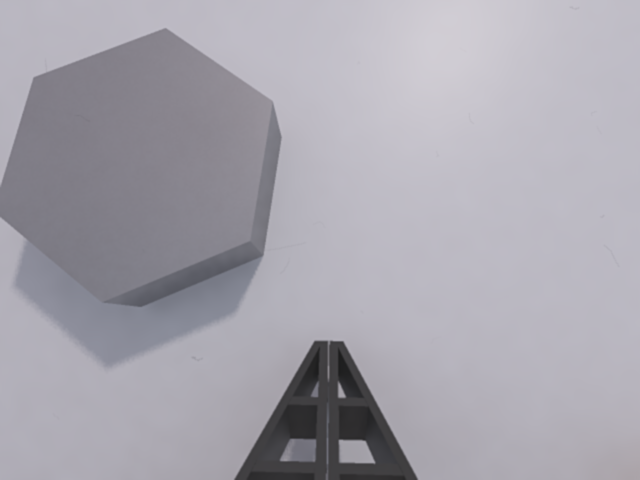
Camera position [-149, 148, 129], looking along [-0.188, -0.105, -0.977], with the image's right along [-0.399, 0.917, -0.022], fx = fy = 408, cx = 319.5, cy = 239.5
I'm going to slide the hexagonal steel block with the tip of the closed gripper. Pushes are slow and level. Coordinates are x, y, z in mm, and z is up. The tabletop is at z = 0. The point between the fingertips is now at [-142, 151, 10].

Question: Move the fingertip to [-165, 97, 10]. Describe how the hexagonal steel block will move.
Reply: It slides along with almost no turn.

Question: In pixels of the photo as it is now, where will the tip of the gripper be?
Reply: [197, 212]
